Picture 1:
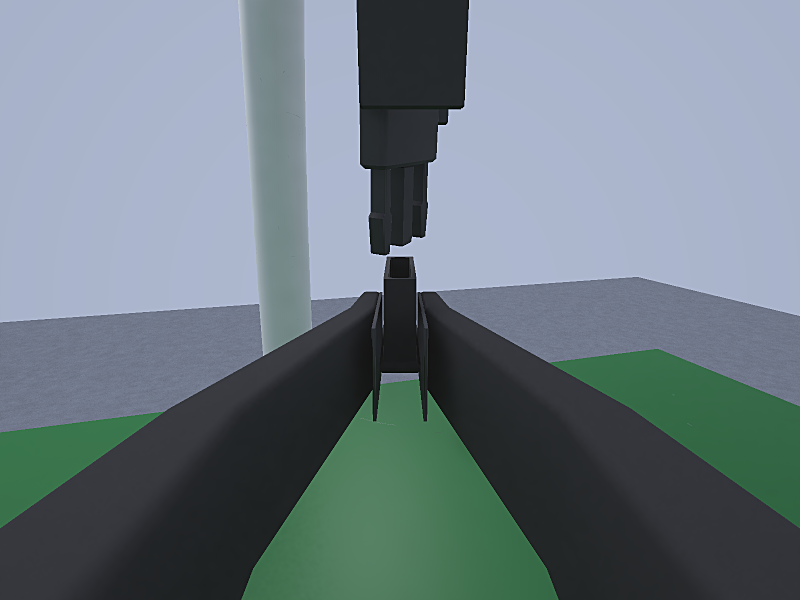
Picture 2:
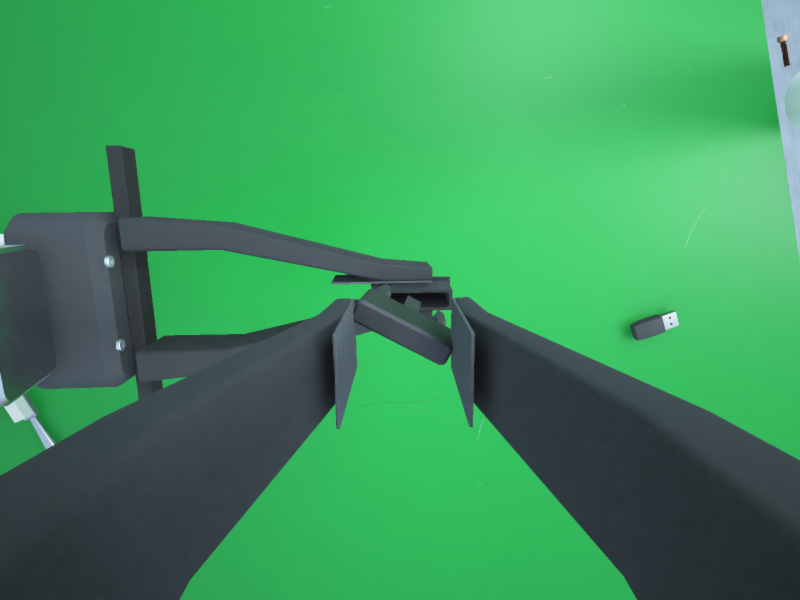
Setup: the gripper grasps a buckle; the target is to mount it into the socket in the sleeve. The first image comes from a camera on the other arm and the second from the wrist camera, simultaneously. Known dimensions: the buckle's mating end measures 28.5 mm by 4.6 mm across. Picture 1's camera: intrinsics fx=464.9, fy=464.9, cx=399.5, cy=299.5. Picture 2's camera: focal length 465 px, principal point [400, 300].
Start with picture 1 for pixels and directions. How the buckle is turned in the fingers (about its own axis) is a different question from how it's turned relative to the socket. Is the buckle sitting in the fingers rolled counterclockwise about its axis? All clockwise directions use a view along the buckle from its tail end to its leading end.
no
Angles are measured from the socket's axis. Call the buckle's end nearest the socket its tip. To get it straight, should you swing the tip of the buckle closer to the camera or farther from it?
closer
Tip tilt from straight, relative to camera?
5.7° away from the camera.
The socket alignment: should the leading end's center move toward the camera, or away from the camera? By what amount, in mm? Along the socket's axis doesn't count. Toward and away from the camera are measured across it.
0.0 mm
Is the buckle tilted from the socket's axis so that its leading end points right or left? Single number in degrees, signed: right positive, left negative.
-1.2
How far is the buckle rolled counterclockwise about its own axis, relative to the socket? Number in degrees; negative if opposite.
-27.2
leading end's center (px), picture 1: [400, 244]
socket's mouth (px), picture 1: [399, 266]
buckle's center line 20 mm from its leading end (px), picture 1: [401, 171]
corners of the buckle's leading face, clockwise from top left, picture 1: [370, 253], [412, 234], [425, 236], [385, 255]
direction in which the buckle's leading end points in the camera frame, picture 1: [-0.02, 0.93, 0.36]
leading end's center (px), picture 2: [412, 303]
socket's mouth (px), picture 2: [411, 300]
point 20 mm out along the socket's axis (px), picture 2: [412, 311]
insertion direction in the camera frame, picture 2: [0.00, -0.20, 0.98]
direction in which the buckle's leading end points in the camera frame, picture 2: [0.10, -0.22, 0.97]
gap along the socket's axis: 6.5 mm
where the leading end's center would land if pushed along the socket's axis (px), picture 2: [411, 300]
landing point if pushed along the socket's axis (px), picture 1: [400, 266]
